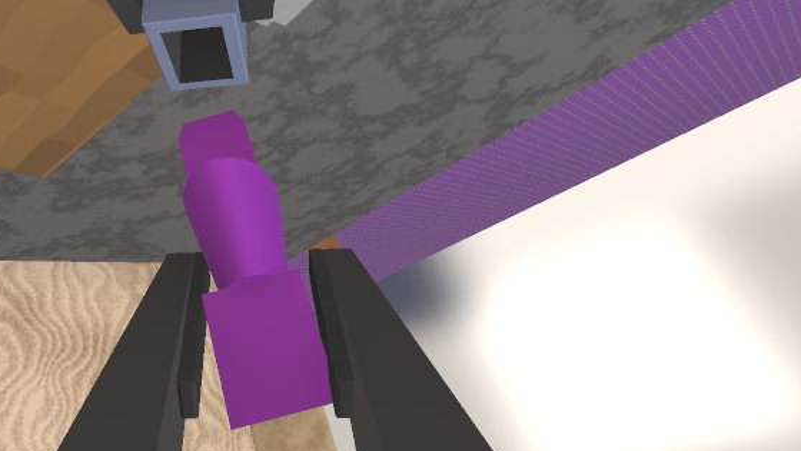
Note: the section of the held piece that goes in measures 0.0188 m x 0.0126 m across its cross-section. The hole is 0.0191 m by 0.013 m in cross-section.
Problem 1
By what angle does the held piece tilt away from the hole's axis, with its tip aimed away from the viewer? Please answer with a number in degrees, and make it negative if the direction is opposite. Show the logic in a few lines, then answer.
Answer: If it were straight, the held piece would be seen about 62° from end-on
It's seen about 63° from end-on
Its back end leans 63 - 62 = 1° away from the viewer, so its tip points toward the viewer
Answer: -1
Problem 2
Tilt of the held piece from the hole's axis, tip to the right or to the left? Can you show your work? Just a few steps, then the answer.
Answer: Tip at (214, 133)
50 mm back along its center line: (287, 408)
If it were straight, that would be at (216, 417)
The difference has a component of 71.7 px to the right
At about 6.41 px/mm, that's 71.7 / 6.41 = 11.2 mm
Its back end leans asin(11.2 / 50) = 13° that way, so its tip points to the left
Answer: Left
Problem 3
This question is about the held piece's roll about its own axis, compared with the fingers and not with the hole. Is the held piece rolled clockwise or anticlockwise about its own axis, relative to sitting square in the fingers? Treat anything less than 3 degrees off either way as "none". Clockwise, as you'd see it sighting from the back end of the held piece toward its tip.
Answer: Anticlockwise
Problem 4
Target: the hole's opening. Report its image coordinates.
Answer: (199, 57)
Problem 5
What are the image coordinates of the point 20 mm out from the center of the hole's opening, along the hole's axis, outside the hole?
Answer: (198, 137)
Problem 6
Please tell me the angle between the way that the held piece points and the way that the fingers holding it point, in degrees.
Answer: 43
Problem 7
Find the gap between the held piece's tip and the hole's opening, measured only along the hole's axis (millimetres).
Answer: 19.3
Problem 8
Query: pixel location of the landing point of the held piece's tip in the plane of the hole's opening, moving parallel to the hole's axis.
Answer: (213, 56)
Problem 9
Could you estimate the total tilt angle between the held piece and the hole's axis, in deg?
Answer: 13
